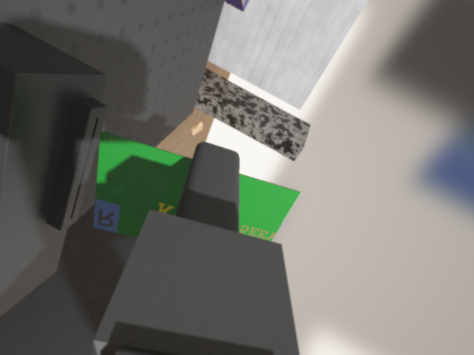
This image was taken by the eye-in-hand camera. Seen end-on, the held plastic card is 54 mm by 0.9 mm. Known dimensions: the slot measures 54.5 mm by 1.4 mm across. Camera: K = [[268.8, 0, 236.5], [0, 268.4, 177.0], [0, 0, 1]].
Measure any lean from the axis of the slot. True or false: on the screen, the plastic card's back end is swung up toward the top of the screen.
True
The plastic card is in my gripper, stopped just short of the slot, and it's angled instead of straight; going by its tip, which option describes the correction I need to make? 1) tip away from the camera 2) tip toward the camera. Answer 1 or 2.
1
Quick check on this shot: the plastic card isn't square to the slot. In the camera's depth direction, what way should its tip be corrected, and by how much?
Away from the camera, 8°
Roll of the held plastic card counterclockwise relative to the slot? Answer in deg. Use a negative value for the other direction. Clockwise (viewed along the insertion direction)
+9
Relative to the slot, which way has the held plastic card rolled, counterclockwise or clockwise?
counterclockwise
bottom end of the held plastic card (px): [96, 184]
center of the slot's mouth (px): [83, 172]
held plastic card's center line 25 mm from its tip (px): [153, 199]
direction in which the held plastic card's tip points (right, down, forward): [-0.94, -0.29, -0.18]
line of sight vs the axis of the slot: 63 degrees
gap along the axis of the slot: 0.85 cm
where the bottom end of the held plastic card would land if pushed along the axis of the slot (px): [79, 175]
